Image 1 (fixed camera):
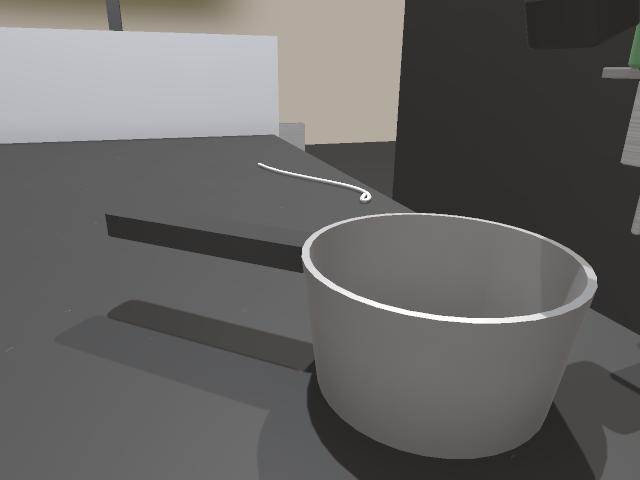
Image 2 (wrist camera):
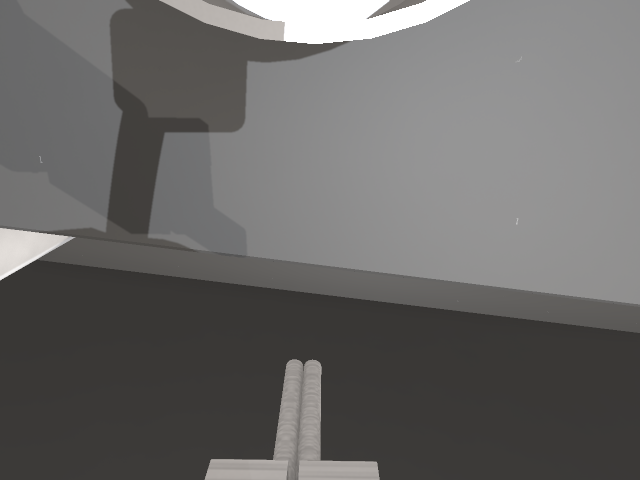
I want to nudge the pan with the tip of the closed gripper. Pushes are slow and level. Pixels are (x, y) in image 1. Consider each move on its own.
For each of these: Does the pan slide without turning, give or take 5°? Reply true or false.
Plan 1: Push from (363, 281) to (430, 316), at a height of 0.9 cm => false
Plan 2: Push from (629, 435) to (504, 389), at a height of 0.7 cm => true
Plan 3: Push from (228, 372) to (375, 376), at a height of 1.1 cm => false
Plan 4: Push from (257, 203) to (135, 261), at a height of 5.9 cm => false
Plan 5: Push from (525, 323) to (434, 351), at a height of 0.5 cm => true
